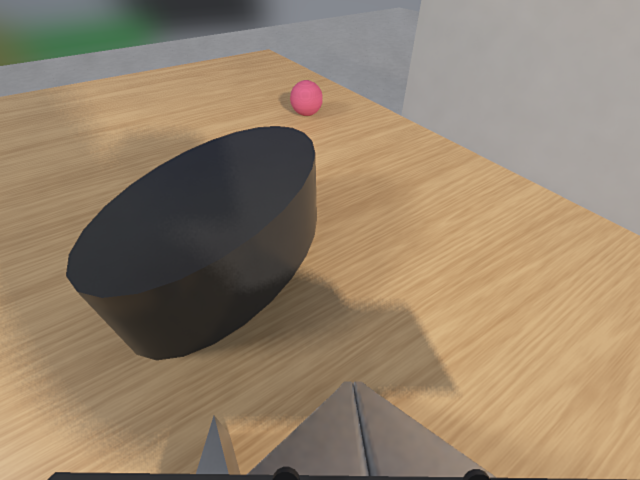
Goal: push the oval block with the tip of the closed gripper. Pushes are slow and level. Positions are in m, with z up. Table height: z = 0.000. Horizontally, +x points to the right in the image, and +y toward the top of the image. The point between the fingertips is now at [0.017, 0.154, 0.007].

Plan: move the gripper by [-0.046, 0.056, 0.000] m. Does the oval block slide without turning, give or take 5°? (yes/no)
yes
